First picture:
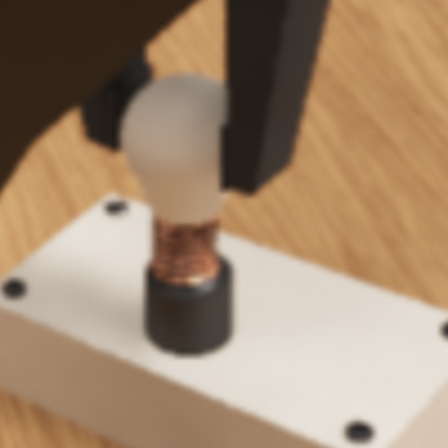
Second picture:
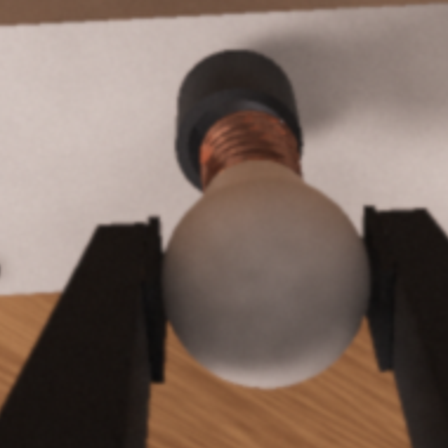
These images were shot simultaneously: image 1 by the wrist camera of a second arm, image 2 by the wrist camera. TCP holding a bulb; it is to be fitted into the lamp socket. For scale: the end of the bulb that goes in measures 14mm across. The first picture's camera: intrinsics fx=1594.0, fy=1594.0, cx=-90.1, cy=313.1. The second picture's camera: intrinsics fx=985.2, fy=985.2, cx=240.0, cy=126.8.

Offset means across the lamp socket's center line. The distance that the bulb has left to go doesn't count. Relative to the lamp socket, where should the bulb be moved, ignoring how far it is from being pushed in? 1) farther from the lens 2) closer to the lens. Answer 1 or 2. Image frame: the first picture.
2
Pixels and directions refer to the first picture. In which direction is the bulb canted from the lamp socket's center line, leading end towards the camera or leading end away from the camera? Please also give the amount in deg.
towards, 4 degrees
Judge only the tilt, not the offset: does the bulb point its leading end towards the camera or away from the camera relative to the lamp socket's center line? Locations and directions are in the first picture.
towards
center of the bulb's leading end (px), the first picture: (183, 267)
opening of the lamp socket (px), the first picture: (188, 272)
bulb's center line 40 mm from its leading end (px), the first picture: (186, 87)
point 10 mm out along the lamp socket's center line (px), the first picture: (188, 231)
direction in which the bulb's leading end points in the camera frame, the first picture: [0.08, 0.84, 0.54]
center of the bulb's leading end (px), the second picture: (248, 149)
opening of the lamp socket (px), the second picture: (239, 147)
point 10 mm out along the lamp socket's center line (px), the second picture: (241, 181)
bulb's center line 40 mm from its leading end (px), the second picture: (273, 341)
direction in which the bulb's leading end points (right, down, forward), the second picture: [-0.06, -0.50, 0.86]
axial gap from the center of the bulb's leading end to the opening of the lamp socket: 0.6 mm
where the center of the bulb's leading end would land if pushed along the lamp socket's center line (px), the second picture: (248, 147)
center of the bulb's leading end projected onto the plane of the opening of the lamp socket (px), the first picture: (183, 269)
